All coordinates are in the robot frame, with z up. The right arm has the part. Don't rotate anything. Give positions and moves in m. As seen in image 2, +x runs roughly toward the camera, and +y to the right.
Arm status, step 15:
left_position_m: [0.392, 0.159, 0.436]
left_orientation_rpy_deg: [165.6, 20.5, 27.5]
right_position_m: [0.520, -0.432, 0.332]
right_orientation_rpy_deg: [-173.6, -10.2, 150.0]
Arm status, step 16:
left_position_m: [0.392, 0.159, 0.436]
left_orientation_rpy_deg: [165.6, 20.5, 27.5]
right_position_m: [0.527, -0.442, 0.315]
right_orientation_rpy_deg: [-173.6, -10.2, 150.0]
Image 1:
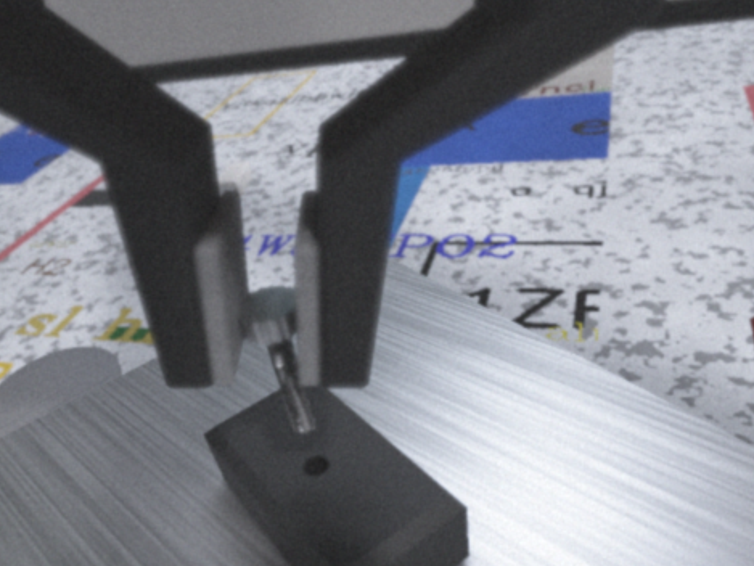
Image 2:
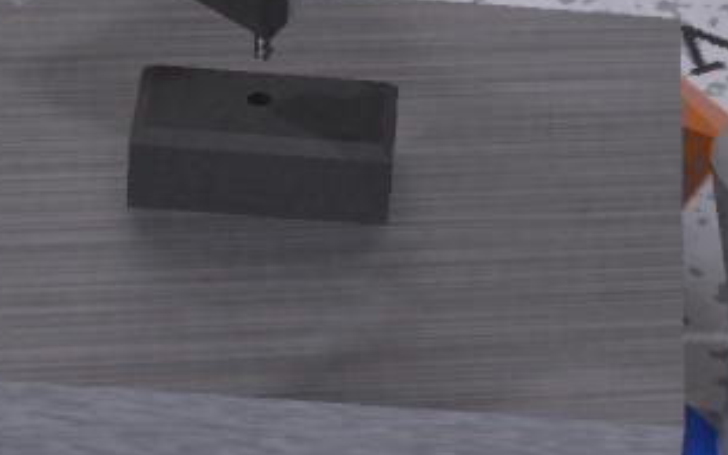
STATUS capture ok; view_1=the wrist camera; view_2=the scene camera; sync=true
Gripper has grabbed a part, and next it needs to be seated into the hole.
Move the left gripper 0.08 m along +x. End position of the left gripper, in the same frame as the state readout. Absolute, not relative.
[0.472, 0.159, 0.436]
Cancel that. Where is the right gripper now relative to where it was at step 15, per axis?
[0.007, -0.010, -0.017]
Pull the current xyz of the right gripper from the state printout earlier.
[0.527, -0.442, 0.315]
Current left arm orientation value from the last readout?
[165.6, 20.5, 27.5]
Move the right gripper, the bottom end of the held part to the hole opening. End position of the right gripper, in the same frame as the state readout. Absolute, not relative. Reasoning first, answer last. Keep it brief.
Now at [0.527, -0.442, 0.315]
Move by [0.000, 0.000, -0.007]
x: 0.527 + 0.000 = 0.527
y: -0.442 + 0.000 = -0.442
z: 0.315 - 0.007 = 0.308
So: [0.527, -0.442, 0.308]
